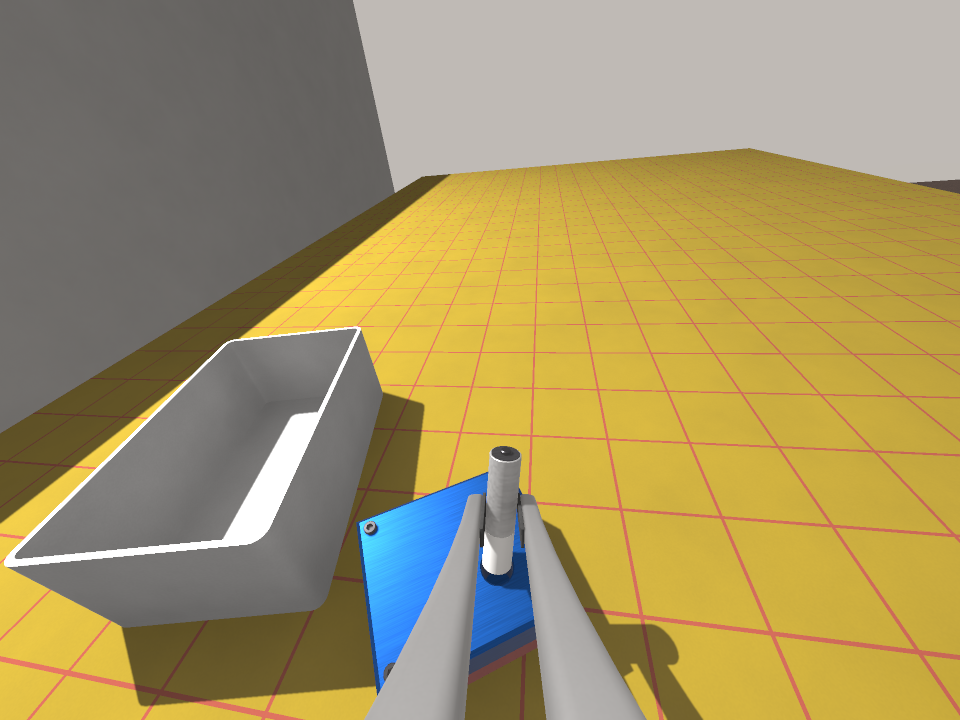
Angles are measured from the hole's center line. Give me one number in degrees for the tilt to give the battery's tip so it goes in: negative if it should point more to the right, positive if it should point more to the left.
-6°
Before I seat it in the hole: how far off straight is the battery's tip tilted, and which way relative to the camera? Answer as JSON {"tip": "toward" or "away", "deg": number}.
{"tip": "toward", "deg": 28}
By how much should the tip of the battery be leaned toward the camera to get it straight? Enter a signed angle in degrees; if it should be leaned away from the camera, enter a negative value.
-28°
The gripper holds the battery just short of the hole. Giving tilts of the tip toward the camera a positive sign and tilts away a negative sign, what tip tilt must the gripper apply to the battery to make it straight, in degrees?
-28°
